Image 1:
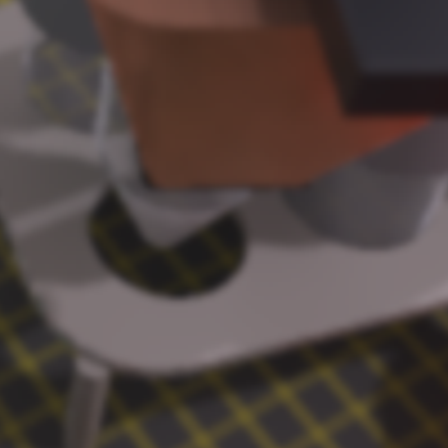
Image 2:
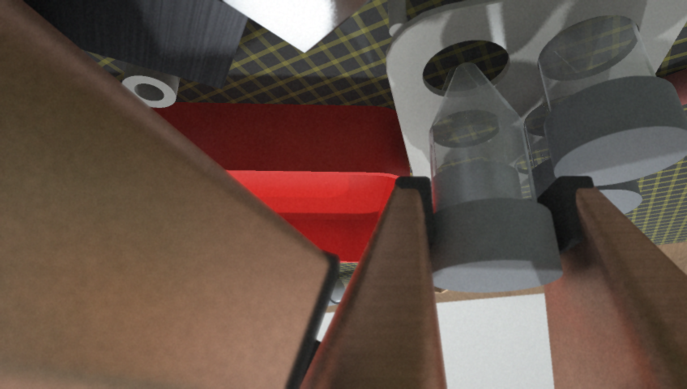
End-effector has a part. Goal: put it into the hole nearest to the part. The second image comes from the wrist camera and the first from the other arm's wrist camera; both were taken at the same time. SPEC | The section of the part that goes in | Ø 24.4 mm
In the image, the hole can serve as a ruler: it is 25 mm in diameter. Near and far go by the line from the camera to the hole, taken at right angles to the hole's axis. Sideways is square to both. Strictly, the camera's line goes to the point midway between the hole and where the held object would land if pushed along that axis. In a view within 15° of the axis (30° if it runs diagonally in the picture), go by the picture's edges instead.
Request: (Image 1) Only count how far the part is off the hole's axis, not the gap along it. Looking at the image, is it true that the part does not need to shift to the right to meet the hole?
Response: No

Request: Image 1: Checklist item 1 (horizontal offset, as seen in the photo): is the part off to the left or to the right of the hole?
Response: Left

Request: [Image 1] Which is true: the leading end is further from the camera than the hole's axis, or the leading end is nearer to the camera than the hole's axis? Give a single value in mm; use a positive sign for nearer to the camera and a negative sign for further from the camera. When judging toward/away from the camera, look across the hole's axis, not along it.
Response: 0

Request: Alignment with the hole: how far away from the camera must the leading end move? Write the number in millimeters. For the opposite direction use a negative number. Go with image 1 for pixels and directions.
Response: 0
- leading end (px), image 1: (161, 229)
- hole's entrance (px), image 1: (168, 230)
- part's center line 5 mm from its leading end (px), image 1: (166, 210)
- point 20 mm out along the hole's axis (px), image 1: (188, 147)
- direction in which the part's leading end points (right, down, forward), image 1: [-0.03, 0.66, 0.75]
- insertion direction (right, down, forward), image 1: [-0.04, 0.68, 0.73]
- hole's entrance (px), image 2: (465, 71)
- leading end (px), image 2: (466, 69)
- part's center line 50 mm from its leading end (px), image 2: (486, 230)
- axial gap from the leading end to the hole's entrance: 0 mm
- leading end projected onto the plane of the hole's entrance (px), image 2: (466, 69)
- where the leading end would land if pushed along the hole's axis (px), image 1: (161, 230)

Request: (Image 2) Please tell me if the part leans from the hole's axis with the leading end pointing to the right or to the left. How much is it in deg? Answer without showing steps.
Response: right, 1.1°

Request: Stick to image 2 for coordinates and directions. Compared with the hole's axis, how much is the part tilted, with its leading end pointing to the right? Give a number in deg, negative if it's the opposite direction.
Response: 1.1
